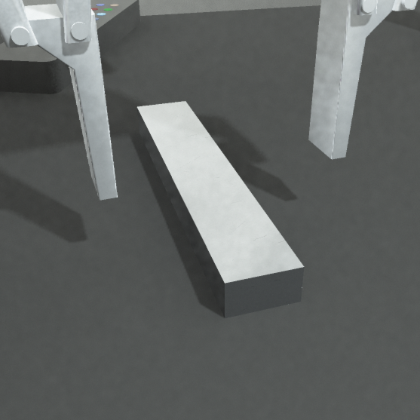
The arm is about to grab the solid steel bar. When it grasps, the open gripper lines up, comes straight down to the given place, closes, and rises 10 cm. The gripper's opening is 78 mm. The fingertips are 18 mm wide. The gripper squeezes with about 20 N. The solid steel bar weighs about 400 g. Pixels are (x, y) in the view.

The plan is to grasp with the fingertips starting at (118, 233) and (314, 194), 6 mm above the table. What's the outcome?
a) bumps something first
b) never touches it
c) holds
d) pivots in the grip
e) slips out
c
